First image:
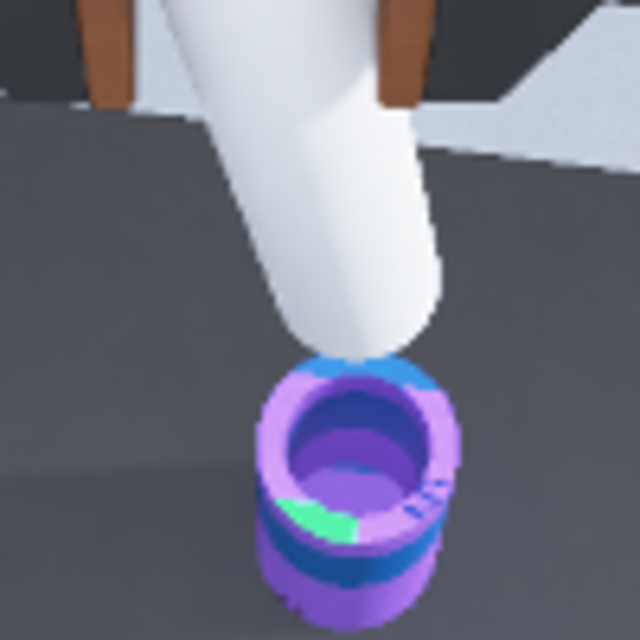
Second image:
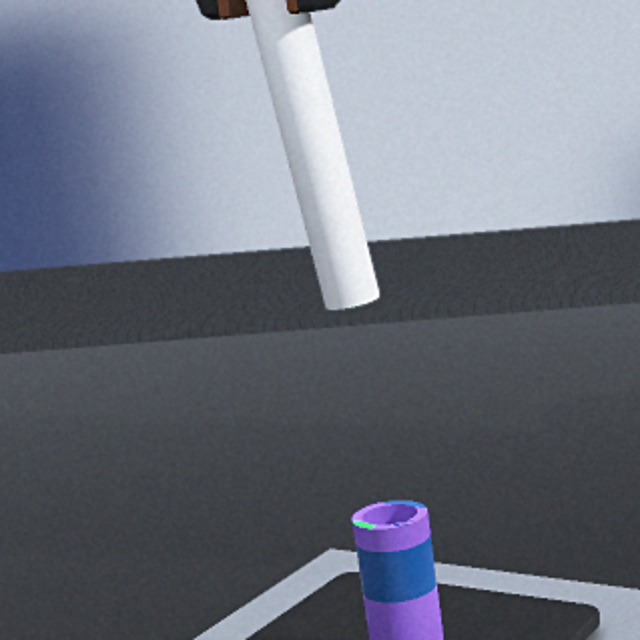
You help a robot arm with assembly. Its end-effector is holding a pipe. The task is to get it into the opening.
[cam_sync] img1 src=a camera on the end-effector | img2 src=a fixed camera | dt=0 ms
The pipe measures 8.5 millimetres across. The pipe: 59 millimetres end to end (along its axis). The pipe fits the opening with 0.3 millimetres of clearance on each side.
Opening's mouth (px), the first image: x=358, y=445
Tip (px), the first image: x=356, y=280
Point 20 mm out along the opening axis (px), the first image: x=368, y=355
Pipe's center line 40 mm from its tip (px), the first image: x=281, y=21
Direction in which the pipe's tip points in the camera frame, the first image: [0.10, 0.18, 0.98]
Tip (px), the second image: x=352, y=301
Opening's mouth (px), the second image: x=389, y=514
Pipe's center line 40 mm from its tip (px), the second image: x=285, y=35
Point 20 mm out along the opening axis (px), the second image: x=373, y=397
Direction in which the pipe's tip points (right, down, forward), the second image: [0.19, 0.92, 0.35]
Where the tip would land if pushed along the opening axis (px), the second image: x=382, y=515
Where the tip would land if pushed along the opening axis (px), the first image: x=339, y=452
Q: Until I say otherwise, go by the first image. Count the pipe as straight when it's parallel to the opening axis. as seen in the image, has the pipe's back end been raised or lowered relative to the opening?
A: it's been lowered.
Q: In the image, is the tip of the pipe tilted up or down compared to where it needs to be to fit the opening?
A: up
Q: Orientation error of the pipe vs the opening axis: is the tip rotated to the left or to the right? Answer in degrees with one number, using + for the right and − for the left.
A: 6
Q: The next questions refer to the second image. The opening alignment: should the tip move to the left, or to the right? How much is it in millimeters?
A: Right, 1.2 mm
